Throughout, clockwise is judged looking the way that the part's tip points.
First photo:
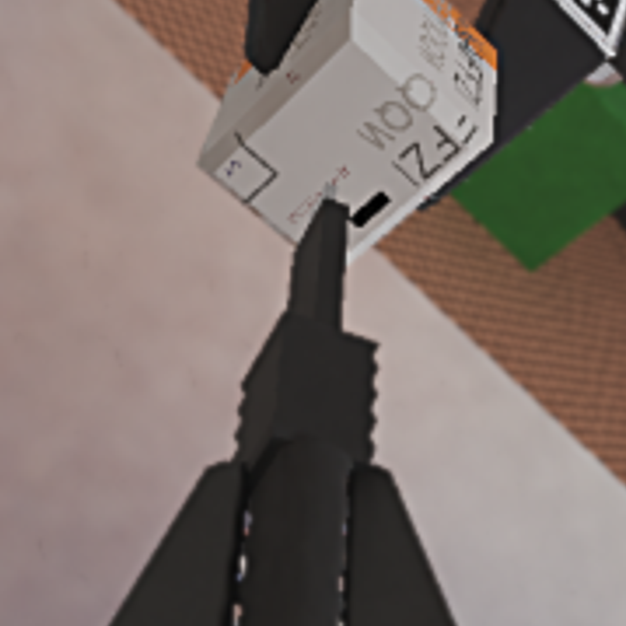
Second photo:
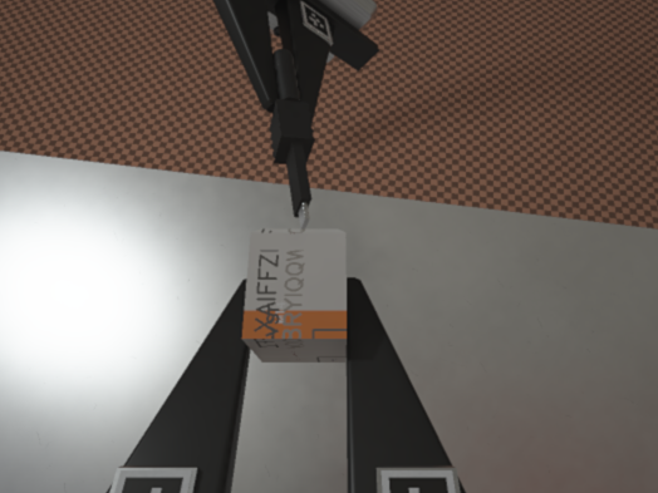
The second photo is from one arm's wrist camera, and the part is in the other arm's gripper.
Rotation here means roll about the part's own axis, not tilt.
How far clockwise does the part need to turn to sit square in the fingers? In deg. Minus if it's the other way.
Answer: -25

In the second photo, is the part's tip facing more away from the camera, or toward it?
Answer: Toward

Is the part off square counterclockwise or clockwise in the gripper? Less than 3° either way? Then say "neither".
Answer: Clockwise

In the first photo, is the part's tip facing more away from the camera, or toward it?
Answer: Away
